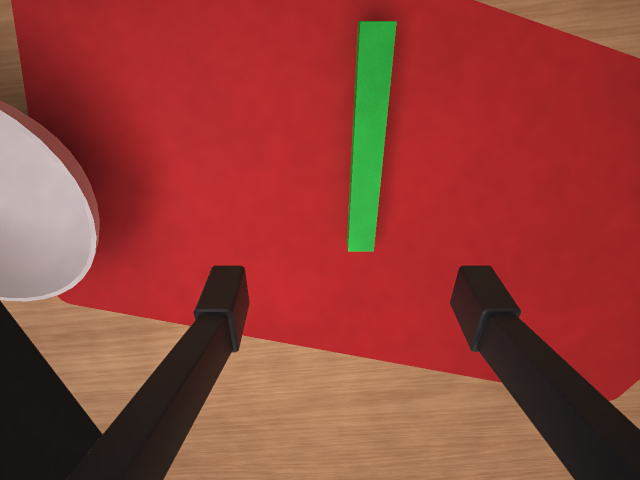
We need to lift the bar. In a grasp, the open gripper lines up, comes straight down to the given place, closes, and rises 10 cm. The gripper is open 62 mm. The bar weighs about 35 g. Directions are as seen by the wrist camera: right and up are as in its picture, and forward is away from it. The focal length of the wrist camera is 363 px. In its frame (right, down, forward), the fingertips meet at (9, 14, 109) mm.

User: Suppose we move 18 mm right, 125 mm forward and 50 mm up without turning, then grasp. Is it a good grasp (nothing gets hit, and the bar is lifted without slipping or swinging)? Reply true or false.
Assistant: false

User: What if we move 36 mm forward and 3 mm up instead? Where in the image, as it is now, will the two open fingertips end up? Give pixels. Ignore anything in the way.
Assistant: (265, 267) and (420, 267)

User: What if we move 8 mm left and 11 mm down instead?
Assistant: (220, 321) and (426, 321)

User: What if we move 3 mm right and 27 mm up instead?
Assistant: (256, 195) and (461, 195)
